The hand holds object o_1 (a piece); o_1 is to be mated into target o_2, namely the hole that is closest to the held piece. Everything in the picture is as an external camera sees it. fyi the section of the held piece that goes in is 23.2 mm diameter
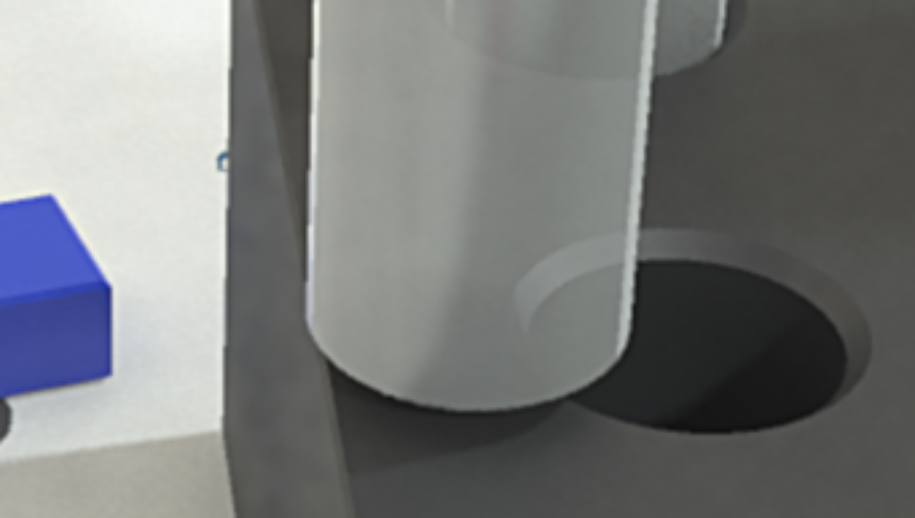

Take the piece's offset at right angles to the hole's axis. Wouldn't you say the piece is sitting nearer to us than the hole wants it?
Yes
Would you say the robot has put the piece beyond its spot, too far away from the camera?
No
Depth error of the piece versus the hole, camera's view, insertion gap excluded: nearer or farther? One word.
nearer
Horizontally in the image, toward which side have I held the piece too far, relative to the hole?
The left.
